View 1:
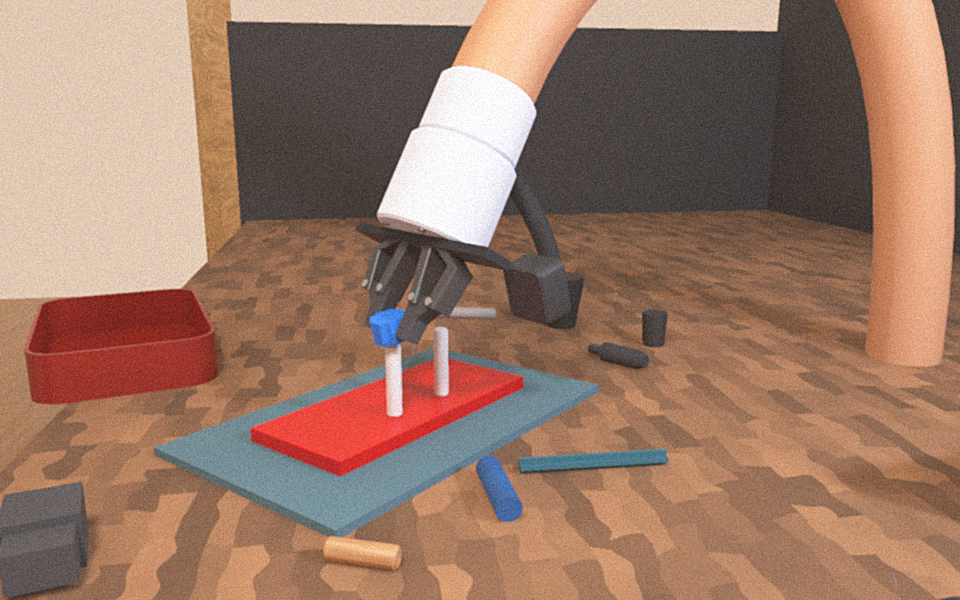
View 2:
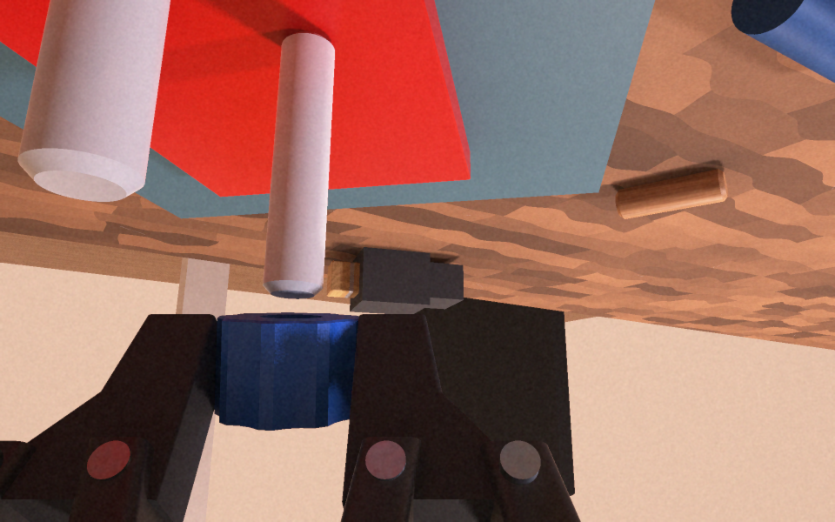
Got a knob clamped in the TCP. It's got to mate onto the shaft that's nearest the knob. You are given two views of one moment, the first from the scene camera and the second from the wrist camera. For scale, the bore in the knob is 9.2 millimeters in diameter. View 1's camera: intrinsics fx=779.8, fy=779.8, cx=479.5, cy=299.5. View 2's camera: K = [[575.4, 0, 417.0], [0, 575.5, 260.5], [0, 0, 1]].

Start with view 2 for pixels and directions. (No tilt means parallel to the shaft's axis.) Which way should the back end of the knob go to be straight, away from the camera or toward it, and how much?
Toward the camera, 13 degrees.
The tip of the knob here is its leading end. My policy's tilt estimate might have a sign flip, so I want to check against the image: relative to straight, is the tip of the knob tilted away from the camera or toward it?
The tip is tilted toward the camera.
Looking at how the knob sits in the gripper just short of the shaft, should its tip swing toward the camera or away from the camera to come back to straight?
Its tip should swing 13° away from the camera.
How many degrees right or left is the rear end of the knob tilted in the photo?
2° right.
